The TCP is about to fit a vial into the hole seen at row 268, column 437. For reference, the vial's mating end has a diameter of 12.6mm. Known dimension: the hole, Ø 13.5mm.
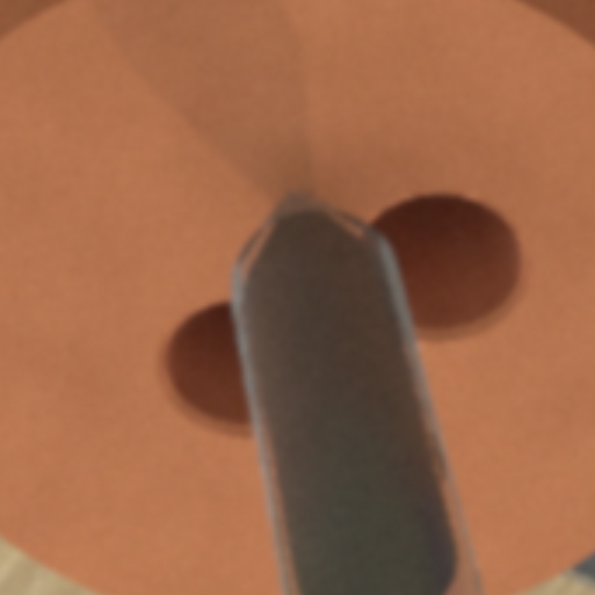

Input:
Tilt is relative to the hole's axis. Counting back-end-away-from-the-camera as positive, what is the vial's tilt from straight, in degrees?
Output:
-6.6 degrees
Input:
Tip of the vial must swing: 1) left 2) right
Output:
2
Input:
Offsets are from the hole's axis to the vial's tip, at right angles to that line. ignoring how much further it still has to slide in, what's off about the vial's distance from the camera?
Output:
it's too close
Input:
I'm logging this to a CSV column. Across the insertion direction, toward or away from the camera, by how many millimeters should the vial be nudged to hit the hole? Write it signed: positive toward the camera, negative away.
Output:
-6
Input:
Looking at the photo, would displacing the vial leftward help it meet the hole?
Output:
No
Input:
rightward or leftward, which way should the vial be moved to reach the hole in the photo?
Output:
rightward
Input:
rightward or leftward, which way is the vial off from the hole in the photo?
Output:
leftward
